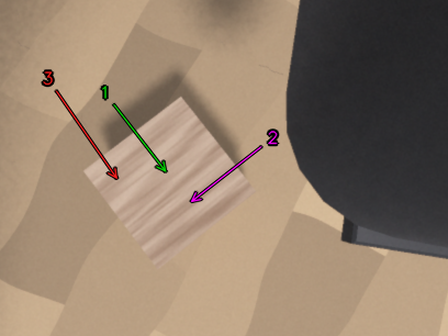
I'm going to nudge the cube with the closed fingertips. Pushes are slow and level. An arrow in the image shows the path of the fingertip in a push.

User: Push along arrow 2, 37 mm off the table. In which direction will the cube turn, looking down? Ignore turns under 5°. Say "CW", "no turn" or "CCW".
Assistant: CW
